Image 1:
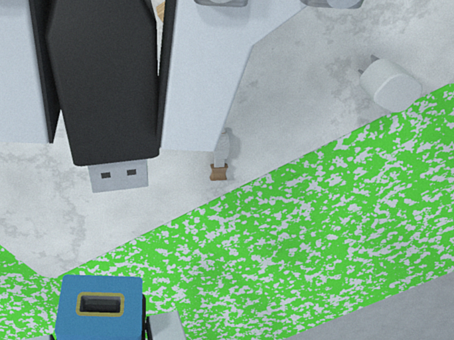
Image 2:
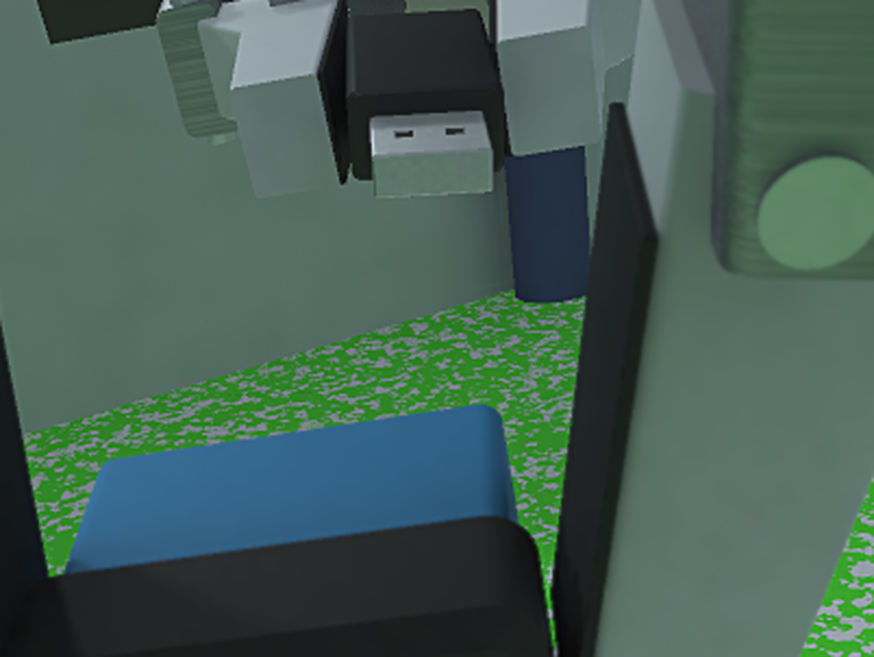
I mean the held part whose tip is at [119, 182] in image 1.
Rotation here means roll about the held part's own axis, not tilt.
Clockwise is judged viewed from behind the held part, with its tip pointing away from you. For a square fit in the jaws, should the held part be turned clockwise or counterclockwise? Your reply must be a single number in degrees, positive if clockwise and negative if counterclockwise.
7.8

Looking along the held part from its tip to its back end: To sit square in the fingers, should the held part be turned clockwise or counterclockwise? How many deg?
counterclockwise, 7.8°

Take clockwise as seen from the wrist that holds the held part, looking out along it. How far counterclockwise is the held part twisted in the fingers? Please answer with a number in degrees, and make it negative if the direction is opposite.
7.8
